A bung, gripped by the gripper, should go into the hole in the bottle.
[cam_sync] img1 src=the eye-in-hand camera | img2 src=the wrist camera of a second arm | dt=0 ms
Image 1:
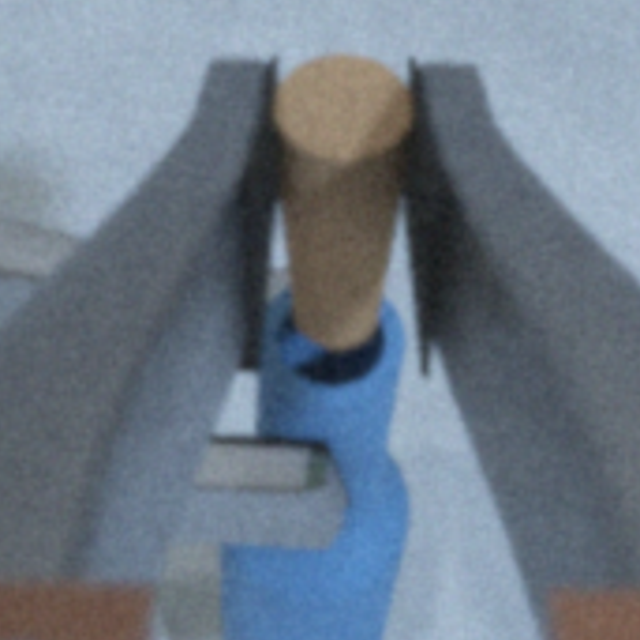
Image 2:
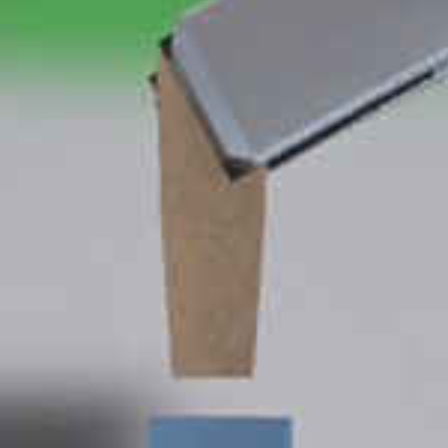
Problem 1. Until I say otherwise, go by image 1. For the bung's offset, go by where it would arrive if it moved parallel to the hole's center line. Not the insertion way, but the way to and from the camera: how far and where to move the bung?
0.9 mm closer to the camera
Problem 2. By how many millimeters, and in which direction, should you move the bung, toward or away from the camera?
0.9 mm toward the camera
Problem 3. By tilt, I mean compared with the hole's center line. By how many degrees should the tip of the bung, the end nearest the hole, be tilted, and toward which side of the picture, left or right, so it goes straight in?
2° to the left
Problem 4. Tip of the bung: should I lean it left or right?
Left.
